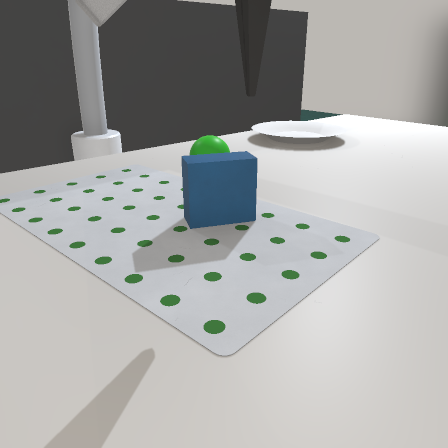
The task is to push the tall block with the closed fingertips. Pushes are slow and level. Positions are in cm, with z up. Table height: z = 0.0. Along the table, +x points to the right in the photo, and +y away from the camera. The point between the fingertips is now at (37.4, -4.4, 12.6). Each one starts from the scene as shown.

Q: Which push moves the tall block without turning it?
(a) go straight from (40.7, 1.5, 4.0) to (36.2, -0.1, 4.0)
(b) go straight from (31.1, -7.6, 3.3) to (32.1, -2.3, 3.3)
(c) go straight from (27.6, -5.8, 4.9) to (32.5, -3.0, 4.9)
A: (c)

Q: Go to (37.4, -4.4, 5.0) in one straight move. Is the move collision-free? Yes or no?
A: Yes

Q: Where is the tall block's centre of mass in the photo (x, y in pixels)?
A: (219, 189)

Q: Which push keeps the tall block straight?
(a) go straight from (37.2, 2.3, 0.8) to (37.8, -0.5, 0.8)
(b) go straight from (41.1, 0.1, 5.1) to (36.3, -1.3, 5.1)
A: (b)
